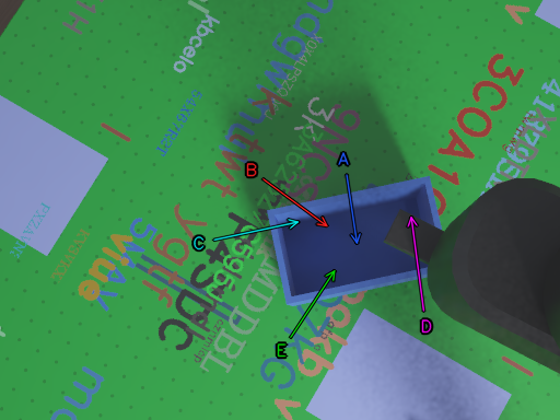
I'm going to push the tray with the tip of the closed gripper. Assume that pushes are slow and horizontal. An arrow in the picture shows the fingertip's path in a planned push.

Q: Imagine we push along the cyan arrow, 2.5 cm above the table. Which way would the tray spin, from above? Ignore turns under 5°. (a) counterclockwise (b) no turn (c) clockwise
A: c
